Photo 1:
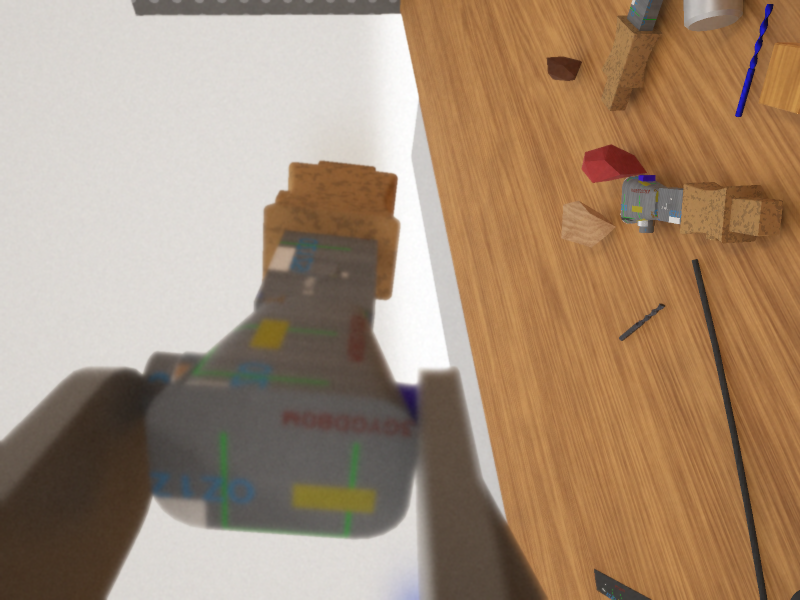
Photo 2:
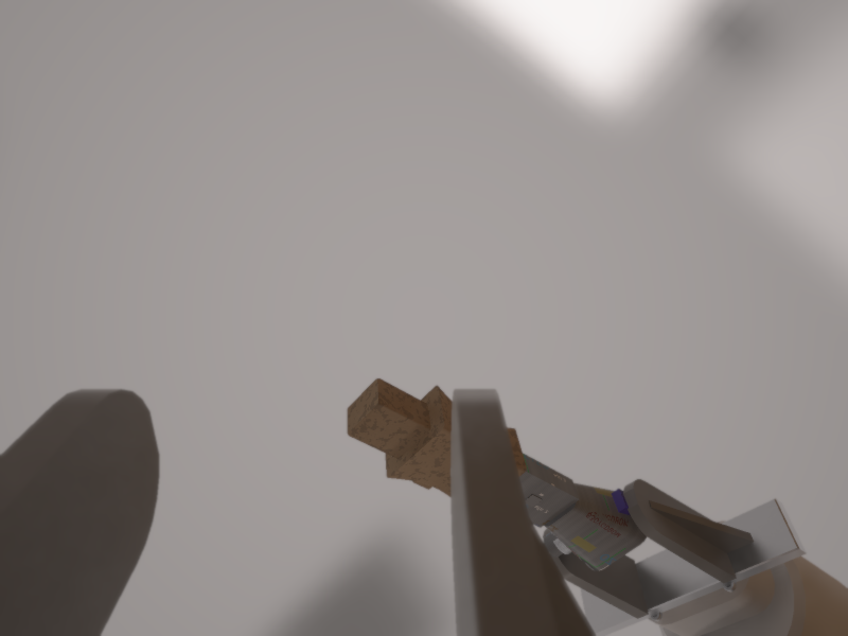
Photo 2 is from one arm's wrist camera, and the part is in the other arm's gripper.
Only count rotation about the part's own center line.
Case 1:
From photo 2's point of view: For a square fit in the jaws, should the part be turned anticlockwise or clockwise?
Clockwise
